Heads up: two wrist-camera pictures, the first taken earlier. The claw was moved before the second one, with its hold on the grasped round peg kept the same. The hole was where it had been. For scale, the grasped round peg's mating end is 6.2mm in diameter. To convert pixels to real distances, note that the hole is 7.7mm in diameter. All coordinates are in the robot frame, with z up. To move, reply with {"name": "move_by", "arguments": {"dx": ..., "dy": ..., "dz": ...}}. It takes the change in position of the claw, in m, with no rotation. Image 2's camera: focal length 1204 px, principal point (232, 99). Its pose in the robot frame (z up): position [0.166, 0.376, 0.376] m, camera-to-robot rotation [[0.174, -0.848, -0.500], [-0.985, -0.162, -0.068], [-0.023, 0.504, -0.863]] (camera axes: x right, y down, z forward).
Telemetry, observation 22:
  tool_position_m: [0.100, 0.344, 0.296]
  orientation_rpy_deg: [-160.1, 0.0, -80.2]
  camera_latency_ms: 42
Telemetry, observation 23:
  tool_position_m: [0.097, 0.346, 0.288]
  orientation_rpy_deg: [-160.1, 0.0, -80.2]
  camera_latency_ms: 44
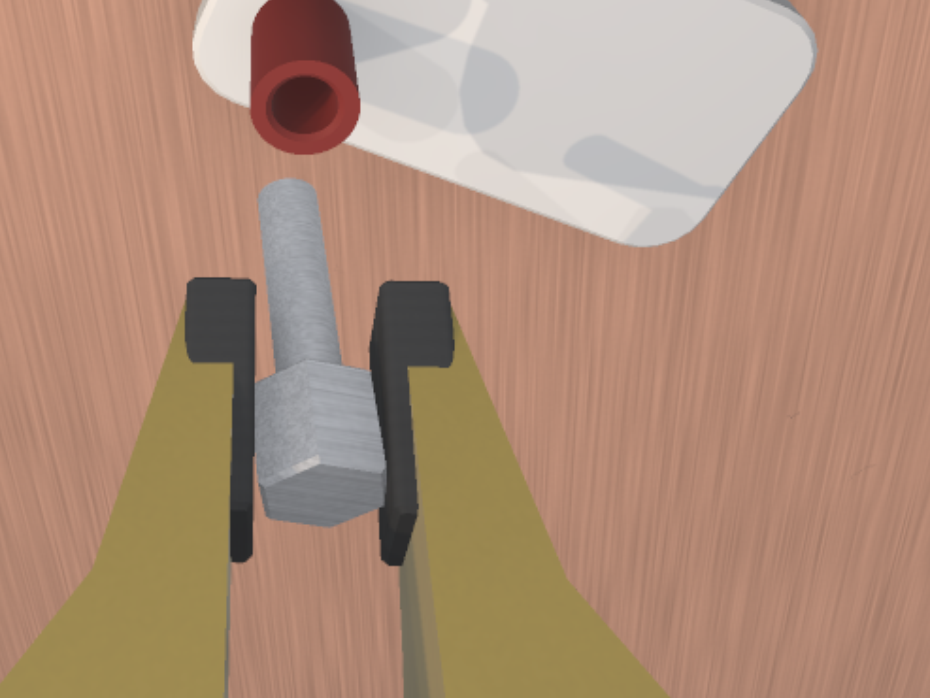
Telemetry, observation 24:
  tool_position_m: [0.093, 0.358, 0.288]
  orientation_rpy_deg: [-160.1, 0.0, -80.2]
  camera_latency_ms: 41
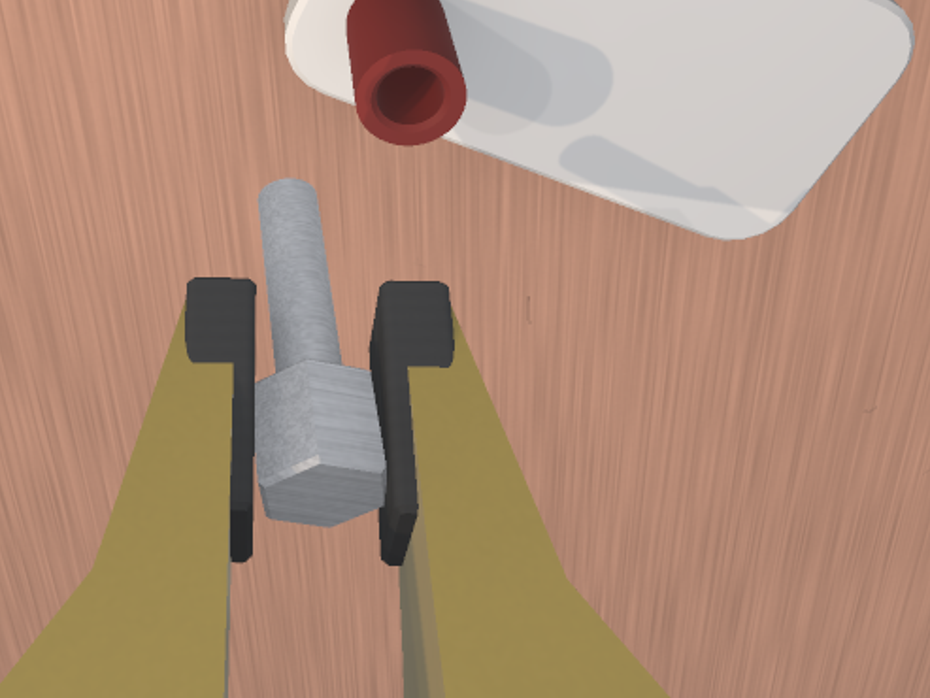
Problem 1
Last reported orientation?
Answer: [-160.1, 0.0, -80.2]
